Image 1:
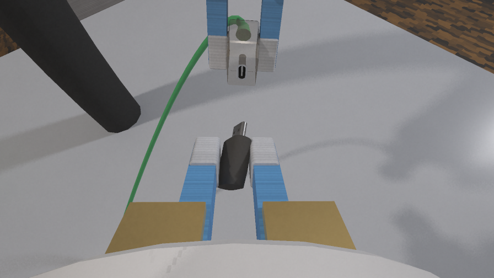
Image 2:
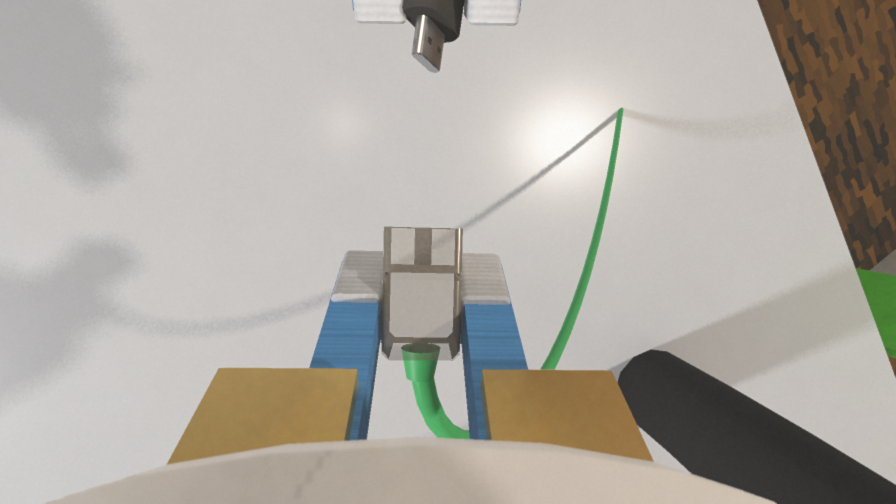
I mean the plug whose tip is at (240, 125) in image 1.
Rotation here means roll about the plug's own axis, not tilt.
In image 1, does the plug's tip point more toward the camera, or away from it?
Away

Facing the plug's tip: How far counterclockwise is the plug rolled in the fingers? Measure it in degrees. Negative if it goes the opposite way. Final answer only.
29

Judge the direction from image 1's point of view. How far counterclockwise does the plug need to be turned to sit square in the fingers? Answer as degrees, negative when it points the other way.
29

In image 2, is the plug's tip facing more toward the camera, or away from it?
Toward

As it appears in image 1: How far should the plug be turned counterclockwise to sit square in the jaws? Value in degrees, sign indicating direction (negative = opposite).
29

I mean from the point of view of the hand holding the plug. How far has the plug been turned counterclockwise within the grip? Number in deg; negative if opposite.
-29
